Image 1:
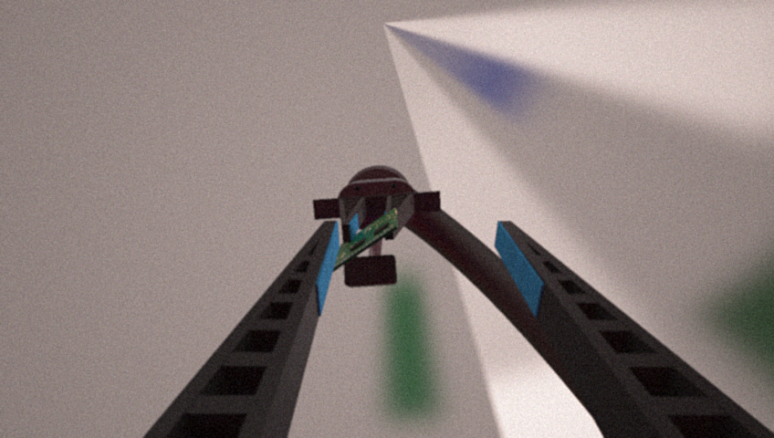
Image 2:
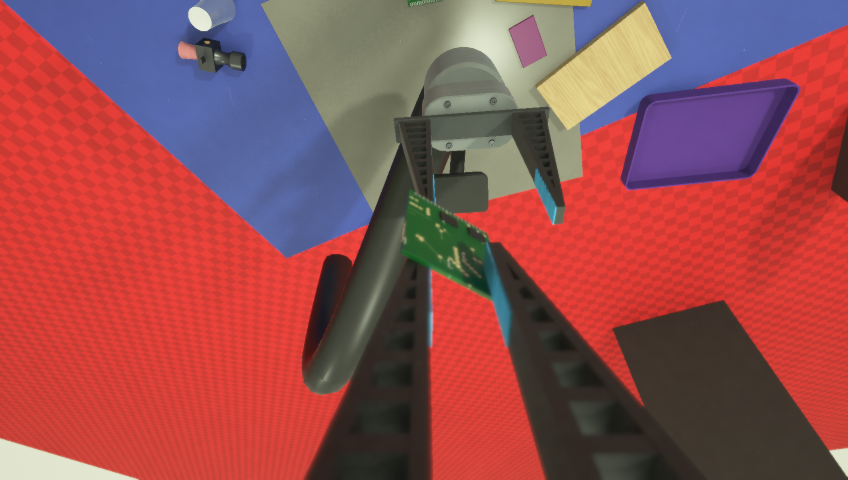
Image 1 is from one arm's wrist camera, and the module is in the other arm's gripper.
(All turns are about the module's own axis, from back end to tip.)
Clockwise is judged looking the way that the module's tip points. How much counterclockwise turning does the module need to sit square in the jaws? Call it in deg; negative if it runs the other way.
+31
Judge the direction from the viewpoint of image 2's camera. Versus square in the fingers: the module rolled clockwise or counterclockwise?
clockwise
